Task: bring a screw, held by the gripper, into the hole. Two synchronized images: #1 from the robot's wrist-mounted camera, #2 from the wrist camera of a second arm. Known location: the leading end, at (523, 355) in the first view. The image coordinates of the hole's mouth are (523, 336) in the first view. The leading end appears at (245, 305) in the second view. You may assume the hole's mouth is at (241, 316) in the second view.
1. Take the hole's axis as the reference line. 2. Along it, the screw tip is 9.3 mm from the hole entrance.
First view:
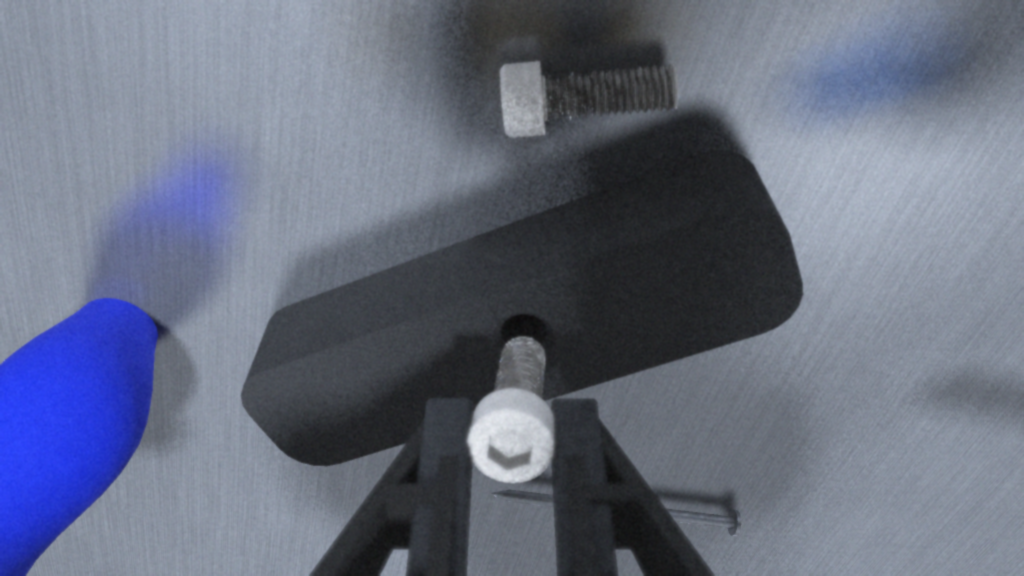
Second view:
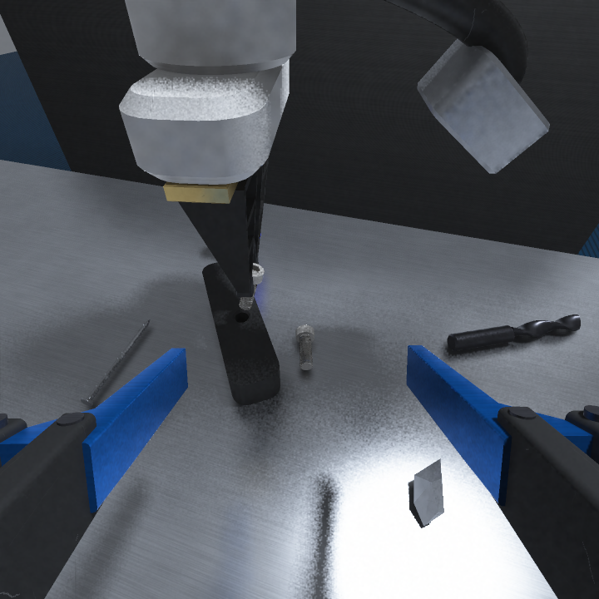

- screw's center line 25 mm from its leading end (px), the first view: (512, 432)
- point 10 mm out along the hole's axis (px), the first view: (524, 372)
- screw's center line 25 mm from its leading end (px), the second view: (252, 274)
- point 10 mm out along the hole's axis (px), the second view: (239, 305)
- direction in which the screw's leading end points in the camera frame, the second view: [-0.26, 0.73, 0.63]
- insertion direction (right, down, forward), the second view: [-0.01, 0.72, 0.70]
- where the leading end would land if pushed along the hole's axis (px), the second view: (246, 316)
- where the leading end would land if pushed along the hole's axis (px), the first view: (522, 322)
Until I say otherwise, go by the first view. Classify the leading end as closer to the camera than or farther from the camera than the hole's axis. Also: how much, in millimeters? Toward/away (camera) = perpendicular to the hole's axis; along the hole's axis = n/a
closer, 3 mm
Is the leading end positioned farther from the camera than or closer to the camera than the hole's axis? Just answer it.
closer
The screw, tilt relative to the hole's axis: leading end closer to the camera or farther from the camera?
farther
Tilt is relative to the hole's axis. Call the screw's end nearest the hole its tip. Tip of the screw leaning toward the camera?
No
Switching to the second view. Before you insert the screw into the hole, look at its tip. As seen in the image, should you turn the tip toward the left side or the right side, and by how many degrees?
The right side, 15 degrees
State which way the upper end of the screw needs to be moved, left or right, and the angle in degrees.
Left, 15 degrees
